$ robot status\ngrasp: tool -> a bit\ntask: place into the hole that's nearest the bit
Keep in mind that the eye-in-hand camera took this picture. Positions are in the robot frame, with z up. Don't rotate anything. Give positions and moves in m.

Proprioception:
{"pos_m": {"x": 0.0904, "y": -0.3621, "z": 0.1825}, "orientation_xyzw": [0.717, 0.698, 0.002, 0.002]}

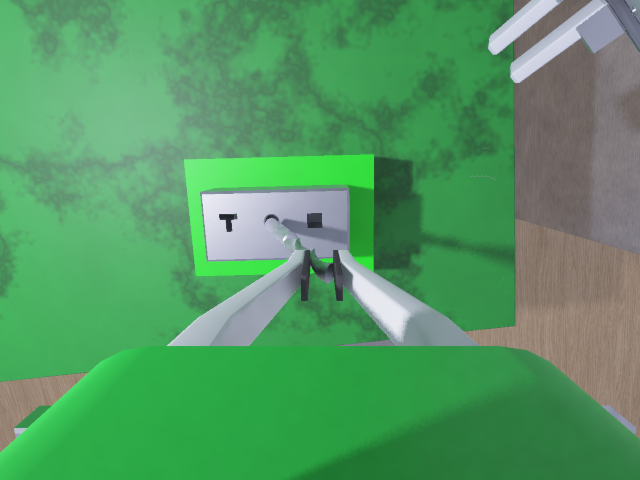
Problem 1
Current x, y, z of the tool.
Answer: {"x": 0.0904, "y": -0.3621, "z": 0.1825}

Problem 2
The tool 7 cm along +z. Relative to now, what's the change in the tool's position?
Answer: {"x": 0.0000, "y": 0.0000, "z": 0.0700}
